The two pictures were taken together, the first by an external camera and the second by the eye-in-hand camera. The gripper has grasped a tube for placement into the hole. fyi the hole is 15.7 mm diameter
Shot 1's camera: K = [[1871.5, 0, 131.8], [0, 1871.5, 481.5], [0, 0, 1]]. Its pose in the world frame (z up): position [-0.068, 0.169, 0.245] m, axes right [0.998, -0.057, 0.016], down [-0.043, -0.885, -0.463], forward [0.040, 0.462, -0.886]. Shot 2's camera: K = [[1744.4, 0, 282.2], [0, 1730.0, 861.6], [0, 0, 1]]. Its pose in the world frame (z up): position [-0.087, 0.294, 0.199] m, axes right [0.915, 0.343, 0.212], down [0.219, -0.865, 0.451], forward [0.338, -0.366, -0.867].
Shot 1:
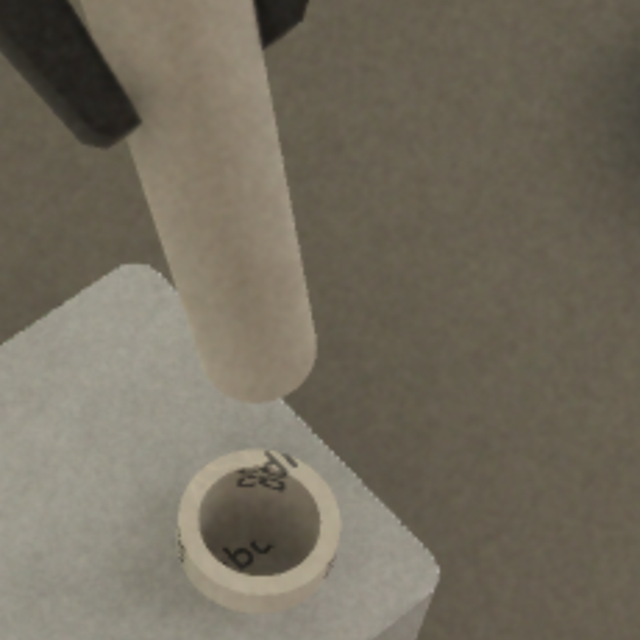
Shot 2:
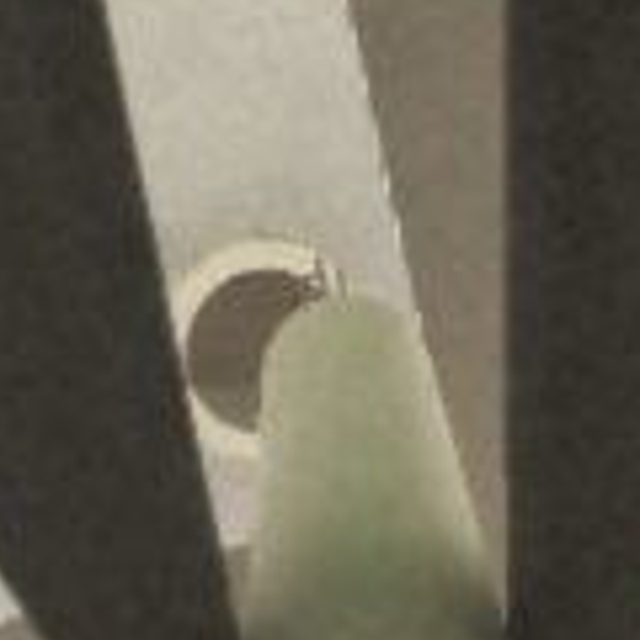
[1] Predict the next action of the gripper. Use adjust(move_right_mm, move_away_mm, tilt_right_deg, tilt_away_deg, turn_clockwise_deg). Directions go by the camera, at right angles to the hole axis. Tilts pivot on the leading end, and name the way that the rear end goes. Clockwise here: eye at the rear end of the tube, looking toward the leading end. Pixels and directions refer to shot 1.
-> adjust(3.3, -3.4, 9, 9, 0)
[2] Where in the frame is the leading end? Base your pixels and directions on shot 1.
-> [258, 349]
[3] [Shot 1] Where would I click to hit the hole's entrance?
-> [259, 520]
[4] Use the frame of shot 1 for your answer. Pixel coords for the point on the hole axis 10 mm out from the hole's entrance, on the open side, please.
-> [265, 484]
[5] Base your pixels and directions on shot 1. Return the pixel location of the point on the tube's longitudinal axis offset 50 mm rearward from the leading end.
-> [197, 114]
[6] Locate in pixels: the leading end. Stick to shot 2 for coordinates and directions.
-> [346, 380]
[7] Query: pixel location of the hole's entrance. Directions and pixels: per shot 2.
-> [265, 352]
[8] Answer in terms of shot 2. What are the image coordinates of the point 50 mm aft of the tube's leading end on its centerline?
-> [372, 619]
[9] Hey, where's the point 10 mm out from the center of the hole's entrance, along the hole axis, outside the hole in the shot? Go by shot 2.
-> [287, 374]
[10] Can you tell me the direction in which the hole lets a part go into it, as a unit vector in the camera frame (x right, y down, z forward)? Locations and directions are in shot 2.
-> [-0.21, -0.45, 0.87]
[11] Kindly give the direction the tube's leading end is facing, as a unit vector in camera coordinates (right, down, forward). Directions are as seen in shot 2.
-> [0.01, -0.49, 0.87]
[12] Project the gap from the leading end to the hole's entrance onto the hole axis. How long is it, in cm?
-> 3.52 cm
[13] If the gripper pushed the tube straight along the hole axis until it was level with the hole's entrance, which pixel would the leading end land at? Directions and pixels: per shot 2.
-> [255, 303]
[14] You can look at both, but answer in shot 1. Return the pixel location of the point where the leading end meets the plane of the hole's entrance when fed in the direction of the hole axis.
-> [237, 493]
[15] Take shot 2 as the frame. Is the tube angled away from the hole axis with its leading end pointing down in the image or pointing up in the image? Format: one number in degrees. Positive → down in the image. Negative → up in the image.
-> -2.1
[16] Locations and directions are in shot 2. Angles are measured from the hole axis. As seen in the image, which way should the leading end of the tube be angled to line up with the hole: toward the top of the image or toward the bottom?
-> bottom
